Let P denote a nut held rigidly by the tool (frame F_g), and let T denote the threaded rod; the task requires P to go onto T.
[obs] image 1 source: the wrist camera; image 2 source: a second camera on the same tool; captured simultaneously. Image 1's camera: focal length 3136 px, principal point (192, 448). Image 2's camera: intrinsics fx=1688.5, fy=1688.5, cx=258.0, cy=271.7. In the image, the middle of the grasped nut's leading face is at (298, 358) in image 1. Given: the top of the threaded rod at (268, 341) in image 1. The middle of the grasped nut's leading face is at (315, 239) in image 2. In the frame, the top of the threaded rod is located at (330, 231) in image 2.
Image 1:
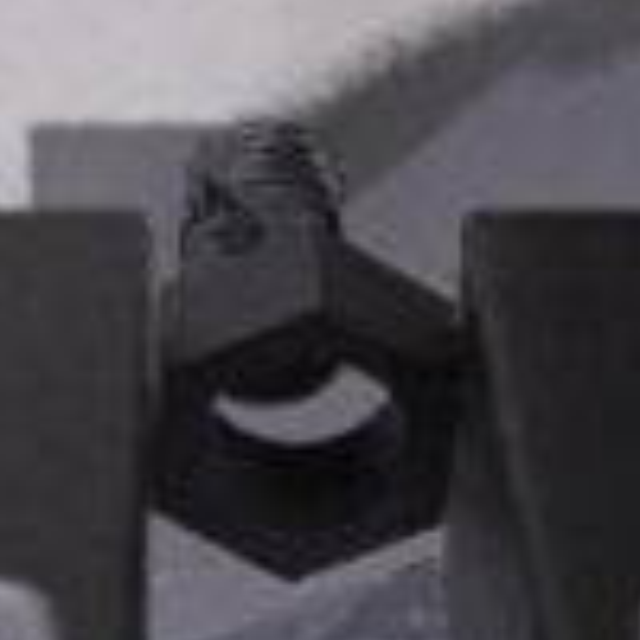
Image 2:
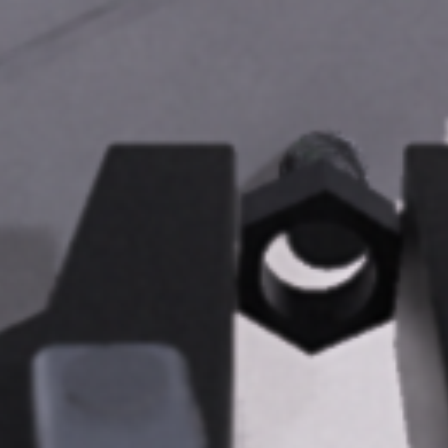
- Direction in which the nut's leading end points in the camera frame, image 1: [-0.01, -0.60, 0.80]
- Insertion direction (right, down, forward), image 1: [-0.01, -0.60, 0.80]
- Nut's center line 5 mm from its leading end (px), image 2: (318, 274)
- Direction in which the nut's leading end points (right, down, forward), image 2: [-0.01, -0.43, 0.90]
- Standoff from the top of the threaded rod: 1 mm
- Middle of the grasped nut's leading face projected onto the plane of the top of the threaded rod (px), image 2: (314, 232)
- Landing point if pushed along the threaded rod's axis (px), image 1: (297, 339)
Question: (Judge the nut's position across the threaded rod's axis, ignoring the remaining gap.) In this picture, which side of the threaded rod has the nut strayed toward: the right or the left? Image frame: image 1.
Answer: It has strayed toward the right.
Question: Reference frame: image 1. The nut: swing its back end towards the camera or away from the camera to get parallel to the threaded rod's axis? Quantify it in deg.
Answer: 0.0 degrees
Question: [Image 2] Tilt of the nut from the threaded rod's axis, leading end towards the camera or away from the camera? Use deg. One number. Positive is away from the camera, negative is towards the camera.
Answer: 0.0
